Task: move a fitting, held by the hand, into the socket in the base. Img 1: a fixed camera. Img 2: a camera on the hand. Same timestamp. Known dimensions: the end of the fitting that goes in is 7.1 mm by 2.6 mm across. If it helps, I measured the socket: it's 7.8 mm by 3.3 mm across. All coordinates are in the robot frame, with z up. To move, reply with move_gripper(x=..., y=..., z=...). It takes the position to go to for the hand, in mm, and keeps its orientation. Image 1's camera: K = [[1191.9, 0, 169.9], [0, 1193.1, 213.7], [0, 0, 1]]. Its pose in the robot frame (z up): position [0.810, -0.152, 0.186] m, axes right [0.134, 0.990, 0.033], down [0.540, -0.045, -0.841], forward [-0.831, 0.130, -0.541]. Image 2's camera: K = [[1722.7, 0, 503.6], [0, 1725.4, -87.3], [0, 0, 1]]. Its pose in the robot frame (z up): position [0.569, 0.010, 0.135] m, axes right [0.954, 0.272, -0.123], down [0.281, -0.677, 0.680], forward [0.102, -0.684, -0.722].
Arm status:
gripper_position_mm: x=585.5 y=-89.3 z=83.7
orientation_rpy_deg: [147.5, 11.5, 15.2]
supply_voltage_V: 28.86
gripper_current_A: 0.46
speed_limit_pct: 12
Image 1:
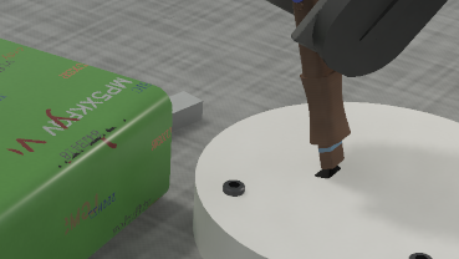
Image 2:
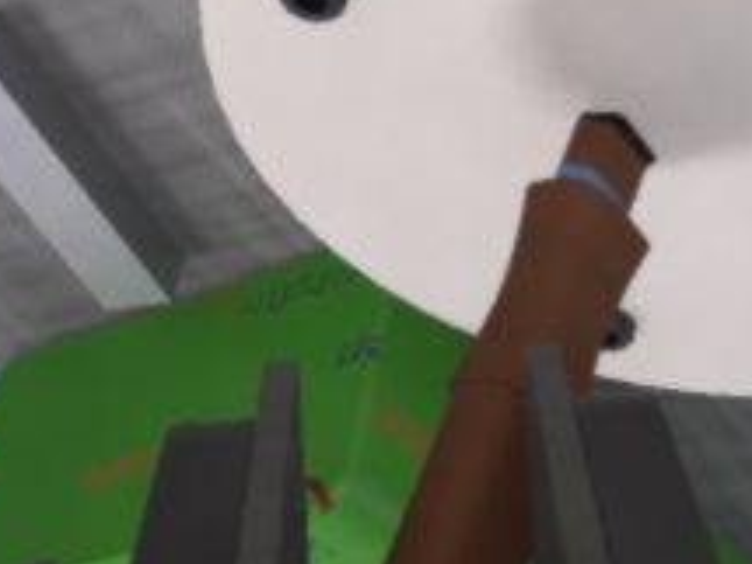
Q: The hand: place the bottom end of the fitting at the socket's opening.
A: move_gripper(x=586.2, y=-90.4, z=82.2)
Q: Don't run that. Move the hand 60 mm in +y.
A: move_gripper(x=585.5, y=-29.3, z=83.7)
